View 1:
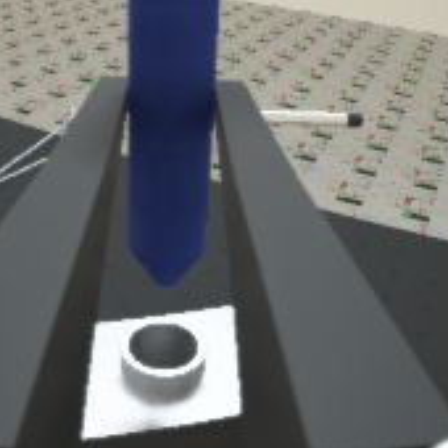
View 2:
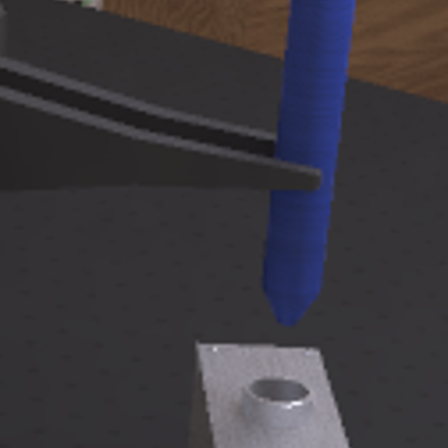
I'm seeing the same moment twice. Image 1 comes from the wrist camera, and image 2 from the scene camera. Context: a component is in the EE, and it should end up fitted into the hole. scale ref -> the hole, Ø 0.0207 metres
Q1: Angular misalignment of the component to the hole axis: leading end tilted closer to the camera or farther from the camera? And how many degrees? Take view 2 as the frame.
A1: 1 deg closer
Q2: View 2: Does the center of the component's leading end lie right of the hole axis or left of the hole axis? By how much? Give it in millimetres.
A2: 0.2 mm right
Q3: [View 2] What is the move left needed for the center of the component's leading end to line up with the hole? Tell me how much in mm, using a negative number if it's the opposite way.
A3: +0.2
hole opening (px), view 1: (163, 345)
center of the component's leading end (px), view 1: (166, 280)
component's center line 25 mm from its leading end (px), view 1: (168, 201)
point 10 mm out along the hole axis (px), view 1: (164, 320)
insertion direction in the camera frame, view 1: [-0.04, 0.94, 0.33]
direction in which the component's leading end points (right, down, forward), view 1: [-0.03, 0.94, 0.33]
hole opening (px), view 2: (278, 389)
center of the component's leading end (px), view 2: (287, 322)
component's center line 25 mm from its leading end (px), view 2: (295, 250)
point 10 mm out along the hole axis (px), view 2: (281, 362)
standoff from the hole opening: 24.4 mm
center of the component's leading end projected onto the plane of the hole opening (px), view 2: (279, 390)
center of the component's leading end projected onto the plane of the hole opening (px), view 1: (163, 345)
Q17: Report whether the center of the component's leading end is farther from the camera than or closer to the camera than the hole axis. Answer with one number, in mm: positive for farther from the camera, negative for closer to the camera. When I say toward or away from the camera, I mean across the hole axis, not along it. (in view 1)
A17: +0.2
